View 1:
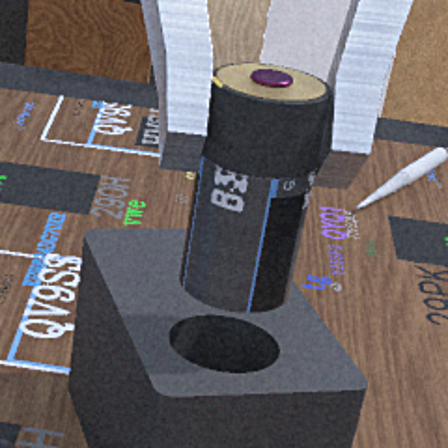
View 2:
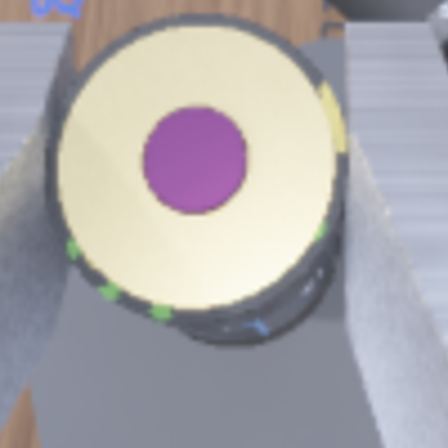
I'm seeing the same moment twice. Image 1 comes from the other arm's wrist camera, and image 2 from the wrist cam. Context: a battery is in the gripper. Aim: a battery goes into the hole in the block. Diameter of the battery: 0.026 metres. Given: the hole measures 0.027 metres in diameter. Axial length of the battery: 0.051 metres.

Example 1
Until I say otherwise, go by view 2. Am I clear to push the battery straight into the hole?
Yes. It's lined up and straight, so push it straight in.
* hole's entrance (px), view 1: (223, 342)
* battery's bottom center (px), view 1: (234, 286)
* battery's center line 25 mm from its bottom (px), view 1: (251, 188)
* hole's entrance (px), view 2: (237, 236)
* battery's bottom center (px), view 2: (230, 224)
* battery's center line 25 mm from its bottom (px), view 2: (215, 198)
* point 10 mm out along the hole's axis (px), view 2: (233, 228)
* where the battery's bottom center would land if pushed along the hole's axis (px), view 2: (236, 237)
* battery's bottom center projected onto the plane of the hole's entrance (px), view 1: (224, 342)
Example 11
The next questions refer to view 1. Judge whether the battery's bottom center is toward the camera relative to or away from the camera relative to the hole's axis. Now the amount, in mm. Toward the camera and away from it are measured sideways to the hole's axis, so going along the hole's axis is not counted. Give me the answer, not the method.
0.1 mm away
